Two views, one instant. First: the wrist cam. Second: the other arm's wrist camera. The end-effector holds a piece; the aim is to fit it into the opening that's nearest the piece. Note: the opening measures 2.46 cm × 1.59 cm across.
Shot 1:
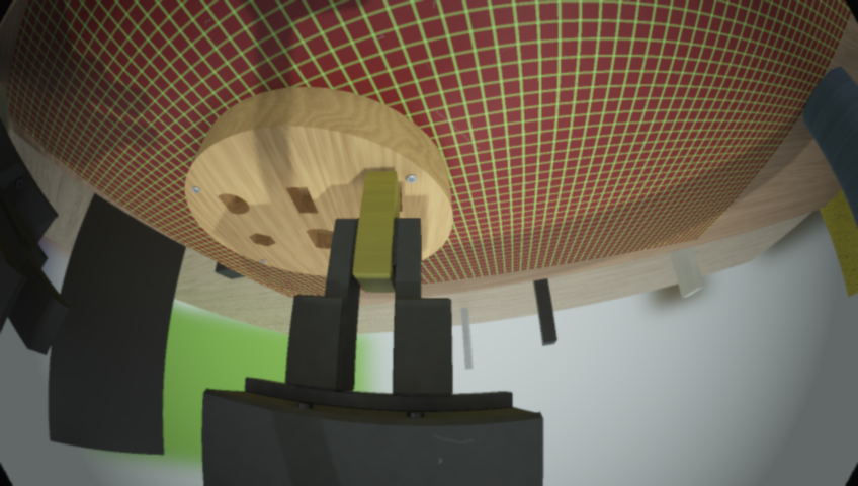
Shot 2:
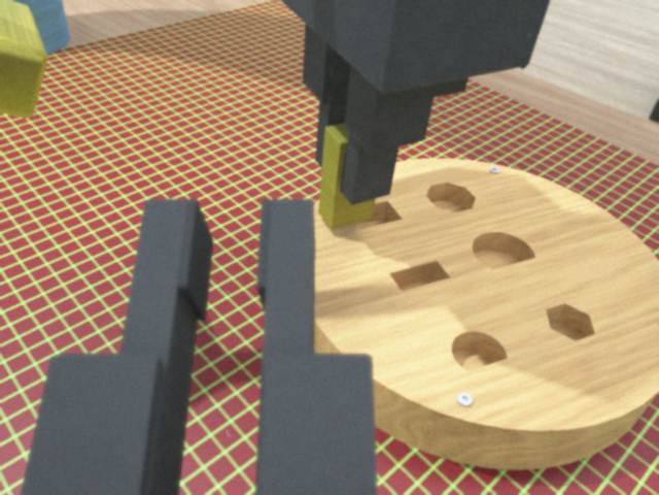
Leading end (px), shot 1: (384, 185)
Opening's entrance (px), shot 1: (386, 199)
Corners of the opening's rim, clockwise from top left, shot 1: (368, 184), (401, 184), (402, 211), (373, 211)
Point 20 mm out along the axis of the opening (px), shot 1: (385, 233)
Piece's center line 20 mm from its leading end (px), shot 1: (380, 222)
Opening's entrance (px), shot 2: (373, 214)
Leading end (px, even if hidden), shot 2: (345, 216)
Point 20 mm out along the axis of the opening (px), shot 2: (378, 181)
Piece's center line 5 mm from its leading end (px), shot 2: (346, 208)
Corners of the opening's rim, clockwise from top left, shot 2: (343, 210), (387, 200), (402, 219), (357, 229)
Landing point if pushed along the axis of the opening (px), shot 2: (344, 221)
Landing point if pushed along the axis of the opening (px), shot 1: (384, 180)
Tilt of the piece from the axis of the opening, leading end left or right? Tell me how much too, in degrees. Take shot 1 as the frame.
2° right
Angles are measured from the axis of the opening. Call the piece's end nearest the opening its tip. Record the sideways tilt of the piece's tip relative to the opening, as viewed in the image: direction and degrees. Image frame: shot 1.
Right, 2°
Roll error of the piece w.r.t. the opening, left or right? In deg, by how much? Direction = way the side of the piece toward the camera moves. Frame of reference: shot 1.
4° left
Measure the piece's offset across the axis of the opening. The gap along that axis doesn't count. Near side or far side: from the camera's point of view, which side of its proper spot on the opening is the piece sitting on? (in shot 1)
Near side
